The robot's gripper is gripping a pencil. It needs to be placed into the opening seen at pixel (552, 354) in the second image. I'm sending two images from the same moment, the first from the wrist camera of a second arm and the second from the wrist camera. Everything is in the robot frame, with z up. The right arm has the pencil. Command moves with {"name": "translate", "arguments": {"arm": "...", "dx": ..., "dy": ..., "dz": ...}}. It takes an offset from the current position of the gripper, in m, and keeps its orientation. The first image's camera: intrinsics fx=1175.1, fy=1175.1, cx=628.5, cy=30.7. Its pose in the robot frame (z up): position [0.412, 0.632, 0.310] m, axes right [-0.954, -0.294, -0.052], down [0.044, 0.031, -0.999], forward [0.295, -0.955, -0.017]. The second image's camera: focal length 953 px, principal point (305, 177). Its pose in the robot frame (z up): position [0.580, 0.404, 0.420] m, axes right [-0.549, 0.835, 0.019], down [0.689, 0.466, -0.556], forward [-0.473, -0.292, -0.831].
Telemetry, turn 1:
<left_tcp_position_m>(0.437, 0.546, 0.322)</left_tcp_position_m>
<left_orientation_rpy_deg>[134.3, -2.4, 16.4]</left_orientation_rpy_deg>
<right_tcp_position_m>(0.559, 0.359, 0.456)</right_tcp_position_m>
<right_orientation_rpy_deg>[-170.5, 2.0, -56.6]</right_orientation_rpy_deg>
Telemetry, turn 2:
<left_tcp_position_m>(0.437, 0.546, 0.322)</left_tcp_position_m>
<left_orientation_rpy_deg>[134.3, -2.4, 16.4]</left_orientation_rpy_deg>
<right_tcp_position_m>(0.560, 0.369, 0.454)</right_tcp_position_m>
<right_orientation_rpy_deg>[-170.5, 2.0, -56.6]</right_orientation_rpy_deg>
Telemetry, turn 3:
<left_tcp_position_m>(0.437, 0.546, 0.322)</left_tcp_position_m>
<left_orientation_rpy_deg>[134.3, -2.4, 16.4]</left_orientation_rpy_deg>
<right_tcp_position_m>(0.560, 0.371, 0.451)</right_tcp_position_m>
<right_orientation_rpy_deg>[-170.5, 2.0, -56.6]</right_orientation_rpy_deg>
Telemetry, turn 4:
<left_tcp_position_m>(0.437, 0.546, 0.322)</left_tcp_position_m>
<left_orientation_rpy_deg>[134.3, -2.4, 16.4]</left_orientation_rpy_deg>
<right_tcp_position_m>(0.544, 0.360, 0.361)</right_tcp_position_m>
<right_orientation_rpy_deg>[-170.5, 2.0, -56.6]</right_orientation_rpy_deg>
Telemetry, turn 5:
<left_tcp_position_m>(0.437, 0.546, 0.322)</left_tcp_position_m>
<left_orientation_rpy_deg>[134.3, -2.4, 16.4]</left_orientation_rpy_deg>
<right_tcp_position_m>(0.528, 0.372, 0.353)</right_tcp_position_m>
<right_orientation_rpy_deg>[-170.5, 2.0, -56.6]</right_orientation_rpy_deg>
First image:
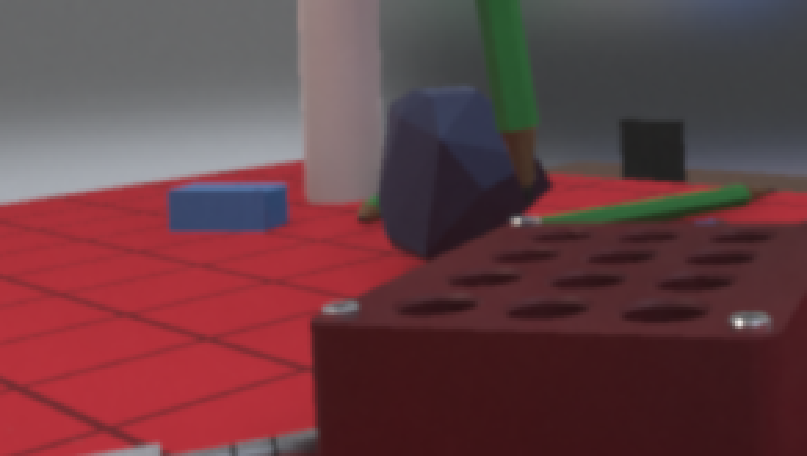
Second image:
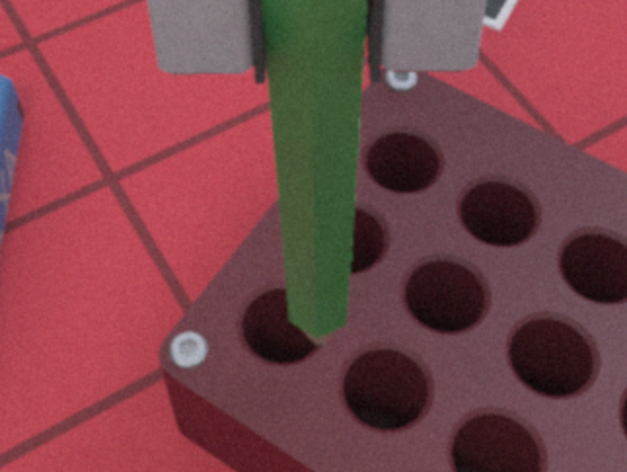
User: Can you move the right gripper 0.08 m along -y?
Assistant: {"name": "translate", "arguments": {"arm": "right", "dx": 0.000, "dy": -0.080, "dz": 0.000}}
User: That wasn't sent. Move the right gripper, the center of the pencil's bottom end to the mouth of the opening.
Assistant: {"name": "translate", "arguments": {"arm": "right", "dx": -0.026, "dy": 0.035, "dz": -0.009}}
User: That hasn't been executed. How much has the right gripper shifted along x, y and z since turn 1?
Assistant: (-0.031, 0.013, -0.103)
